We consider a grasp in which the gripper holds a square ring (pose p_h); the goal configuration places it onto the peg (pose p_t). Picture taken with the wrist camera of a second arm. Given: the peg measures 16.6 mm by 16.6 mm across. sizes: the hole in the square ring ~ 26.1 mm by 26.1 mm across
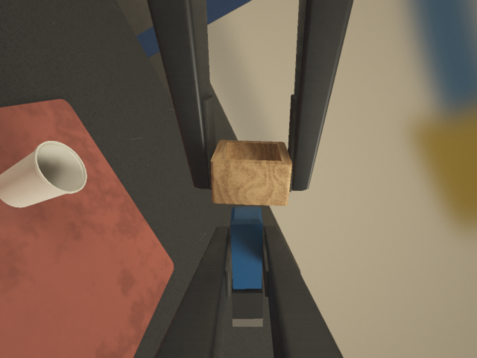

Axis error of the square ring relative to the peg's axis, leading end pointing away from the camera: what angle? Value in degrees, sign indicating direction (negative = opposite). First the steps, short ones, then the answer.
If it were straight, the square ring would be seen about 64° from end-on
It's seen about 65° from end-on
Its back end leans 65 - 64 = 1° away from the camera, so its leading end points toward the camera
=> -1

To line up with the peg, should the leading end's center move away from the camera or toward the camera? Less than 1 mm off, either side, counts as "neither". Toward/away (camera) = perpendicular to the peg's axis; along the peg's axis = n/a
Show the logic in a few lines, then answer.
Leading end at (250,188), peg at (246,212)
Gap along the axis ≈ 15.5 mm
Pushed straight on, it lands at (250,214)
Its miss has a component of 2.2 px toward the camera
Scale that way ≈ 0.97 px/mm
Offset = 2.2 / 0.97 = 2.3 mm
=> away

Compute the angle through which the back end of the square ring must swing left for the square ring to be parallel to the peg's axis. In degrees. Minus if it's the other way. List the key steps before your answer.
Leading end at (250,188)
10 mm back along its center line: (250,170)
If it were straight, that would be at (250,170)
The difference has a component of 0.8 px right
At about 2.04 px/mm, that's 0.8 / 2.04 = 0.4 mm
Its back end leans asin(0.4 / 10) = 2° that way, so its leading end points left
=> 2

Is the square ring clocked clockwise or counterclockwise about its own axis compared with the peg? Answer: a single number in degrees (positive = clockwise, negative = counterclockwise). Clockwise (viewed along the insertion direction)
2

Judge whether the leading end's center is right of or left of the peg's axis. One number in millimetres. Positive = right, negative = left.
2.1

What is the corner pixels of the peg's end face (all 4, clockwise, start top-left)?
(235,206), (257,206), (258,218), (234,218)

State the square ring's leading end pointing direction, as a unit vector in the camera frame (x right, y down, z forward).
[-0.02, 0.90, 0.43]
